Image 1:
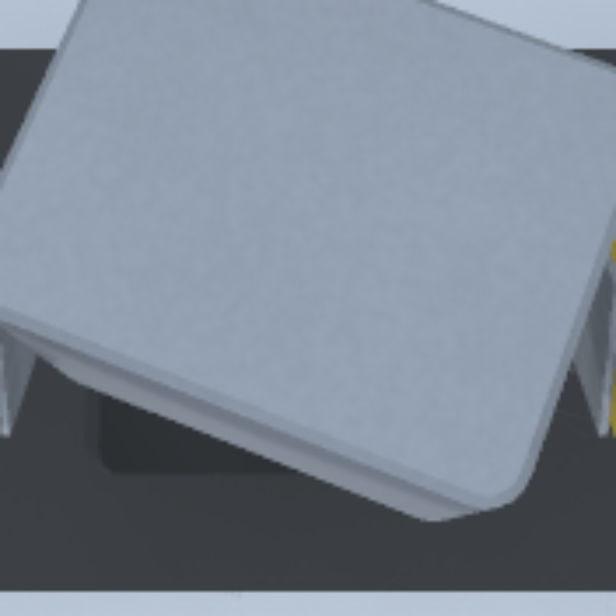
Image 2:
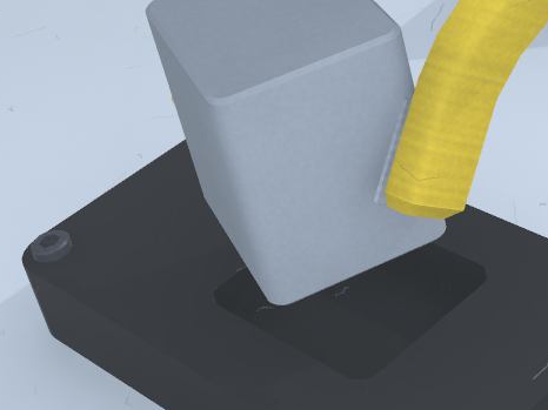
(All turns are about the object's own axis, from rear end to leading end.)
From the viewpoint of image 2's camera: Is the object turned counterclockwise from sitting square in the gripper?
no
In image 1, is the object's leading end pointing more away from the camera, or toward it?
away
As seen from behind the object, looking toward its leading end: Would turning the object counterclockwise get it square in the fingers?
yes
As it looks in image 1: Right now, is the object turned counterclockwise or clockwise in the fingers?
clockwise
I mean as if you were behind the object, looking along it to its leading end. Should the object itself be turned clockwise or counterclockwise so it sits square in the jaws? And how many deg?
21° counterclockwise
